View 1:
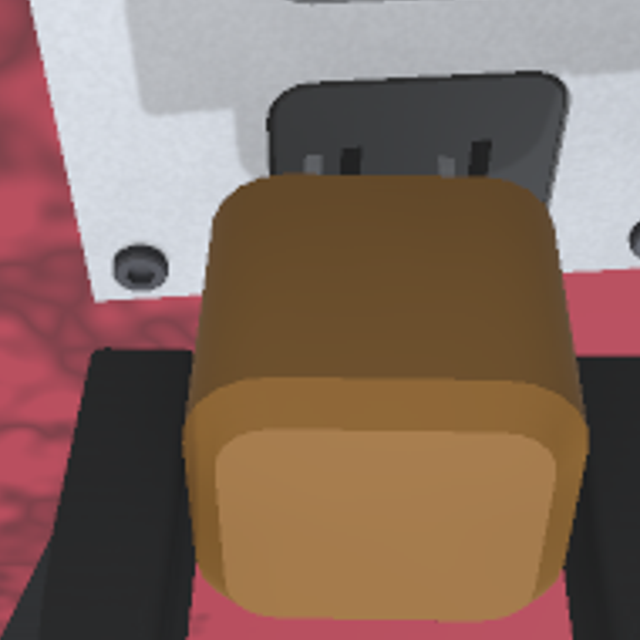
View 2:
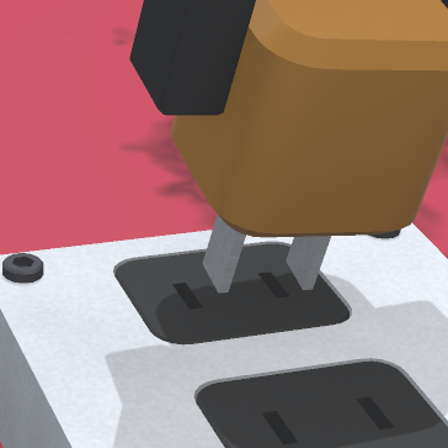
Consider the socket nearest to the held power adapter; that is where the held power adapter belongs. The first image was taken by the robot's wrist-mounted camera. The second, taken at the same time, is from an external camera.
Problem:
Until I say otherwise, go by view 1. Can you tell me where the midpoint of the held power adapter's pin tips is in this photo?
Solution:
(378, 181)

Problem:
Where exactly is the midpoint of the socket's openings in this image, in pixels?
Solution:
(414, 170)

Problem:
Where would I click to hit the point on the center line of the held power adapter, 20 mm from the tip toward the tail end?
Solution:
(380, 315)

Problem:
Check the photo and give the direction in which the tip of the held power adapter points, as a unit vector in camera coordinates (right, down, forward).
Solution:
[0.02, -0.72, 0.69]

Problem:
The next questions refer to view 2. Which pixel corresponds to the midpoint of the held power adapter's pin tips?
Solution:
(256, 278)

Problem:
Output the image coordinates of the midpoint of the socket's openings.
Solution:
(230, 290)

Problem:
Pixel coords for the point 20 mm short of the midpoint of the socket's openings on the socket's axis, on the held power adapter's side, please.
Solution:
(244, 159)

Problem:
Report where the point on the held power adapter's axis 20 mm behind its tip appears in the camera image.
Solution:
(296, 158)

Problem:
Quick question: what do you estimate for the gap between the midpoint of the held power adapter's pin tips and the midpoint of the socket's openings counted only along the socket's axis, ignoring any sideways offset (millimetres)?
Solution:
1

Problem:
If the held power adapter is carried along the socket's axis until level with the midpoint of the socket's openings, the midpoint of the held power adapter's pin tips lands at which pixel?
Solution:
(255, 286)

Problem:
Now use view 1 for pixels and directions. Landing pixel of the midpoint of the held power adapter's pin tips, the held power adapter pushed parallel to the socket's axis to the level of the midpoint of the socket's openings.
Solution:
(377, 172)

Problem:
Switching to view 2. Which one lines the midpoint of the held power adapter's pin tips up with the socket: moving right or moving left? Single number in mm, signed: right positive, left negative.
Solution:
-3

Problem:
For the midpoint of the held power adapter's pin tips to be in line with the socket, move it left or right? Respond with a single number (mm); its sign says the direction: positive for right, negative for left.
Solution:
-3

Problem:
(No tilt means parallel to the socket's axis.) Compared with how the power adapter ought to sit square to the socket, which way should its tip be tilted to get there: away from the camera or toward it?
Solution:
Toward it

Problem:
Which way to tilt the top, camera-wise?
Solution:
Away from the camera.

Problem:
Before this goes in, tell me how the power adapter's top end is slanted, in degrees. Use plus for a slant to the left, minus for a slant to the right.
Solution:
-9°

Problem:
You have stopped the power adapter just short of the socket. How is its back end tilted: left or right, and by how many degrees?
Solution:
Right, 9°

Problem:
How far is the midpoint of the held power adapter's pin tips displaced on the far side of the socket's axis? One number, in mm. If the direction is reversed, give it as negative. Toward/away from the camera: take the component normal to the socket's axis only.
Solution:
2

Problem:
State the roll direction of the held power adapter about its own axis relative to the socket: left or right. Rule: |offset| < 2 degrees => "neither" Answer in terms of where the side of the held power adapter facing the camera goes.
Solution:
neither

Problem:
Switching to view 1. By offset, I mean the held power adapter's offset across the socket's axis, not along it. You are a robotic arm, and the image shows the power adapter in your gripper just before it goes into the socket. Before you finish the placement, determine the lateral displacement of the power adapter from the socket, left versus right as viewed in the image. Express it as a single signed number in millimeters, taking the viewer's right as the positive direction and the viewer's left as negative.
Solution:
-4 mm

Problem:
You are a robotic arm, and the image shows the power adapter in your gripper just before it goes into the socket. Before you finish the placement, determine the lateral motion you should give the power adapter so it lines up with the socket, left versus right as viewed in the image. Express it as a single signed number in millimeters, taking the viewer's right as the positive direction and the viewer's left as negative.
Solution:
+4 mm

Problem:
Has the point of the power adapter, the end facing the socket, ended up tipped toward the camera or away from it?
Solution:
Away from it

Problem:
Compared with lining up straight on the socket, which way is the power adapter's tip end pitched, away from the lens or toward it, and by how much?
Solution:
Away from the lens, 10°
